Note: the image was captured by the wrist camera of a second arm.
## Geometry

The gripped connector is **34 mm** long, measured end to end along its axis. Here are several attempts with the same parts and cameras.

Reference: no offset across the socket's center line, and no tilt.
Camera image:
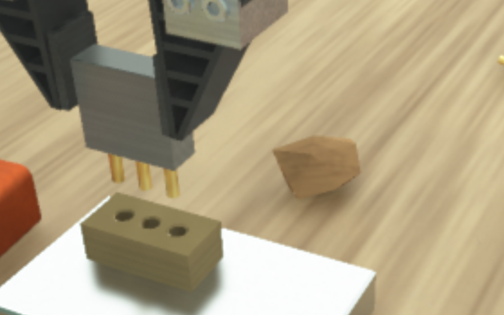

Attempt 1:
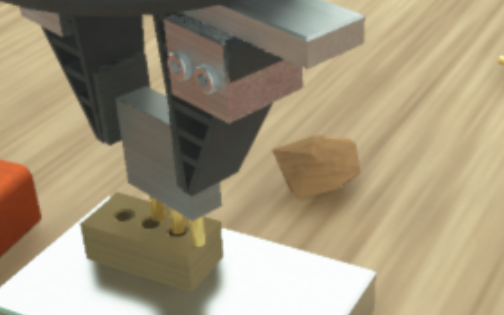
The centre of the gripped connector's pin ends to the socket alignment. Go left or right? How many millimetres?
left, 6.6 mm
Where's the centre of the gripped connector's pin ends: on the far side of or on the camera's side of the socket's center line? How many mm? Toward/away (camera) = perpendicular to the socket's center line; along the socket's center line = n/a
camera's side, 5.6 mm
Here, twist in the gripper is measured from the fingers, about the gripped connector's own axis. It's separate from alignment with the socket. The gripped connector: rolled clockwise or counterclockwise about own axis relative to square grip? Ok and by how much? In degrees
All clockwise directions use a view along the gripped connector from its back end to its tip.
0°
